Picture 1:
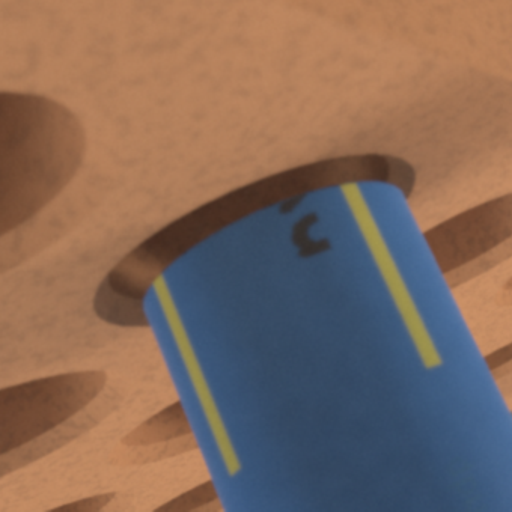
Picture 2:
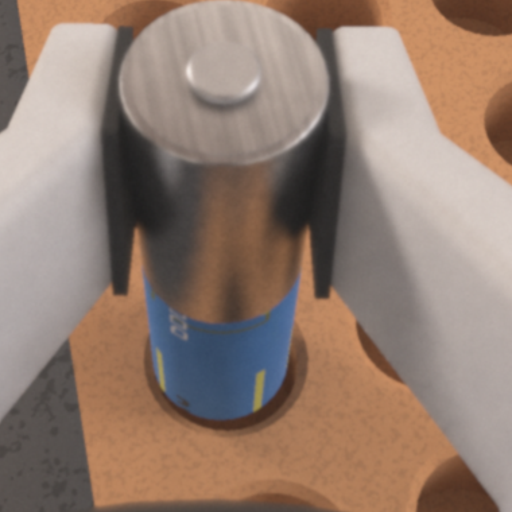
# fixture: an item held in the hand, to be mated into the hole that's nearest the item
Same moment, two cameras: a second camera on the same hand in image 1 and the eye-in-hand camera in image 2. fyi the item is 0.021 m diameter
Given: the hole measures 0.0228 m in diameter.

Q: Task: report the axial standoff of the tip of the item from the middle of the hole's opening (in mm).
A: 1.1 mm
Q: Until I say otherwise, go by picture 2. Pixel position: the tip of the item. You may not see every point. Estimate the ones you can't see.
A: (220,356)
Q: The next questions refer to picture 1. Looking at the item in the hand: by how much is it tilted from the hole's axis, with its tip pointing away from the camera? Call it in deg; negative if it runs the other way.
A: 0.0
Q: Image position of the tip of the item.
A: (277,249)
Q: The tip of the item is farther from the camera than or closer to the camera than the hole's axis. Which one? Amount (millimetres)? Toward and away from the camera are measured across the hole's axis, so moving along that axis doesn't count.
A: Closer, 0.6 mm
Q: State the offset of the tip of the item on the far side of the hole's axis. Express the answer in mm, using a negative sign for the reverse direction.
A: -0.6
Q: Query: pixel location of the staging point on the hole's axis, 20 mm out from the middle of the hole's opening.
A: (368,478)
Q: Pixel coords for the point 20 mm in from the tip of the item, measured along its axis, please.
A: (383,486)
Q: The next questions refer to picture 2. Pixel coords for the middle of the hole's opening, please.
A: (225,358)
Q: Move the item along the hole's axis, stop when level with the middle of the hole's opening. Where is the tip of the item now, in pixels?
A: (220,359)
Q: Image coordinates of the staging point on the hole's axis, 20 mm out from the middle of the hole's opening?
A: (227,301)
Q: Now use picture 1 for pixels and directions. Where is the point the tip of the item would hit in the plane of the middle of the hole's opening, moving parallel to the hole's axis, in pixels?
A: (272,237)
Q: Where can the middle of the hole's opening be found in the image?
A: (263,243)
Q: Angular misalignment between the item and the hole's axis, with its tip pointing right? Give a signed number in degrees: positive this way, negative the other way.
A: 0.0
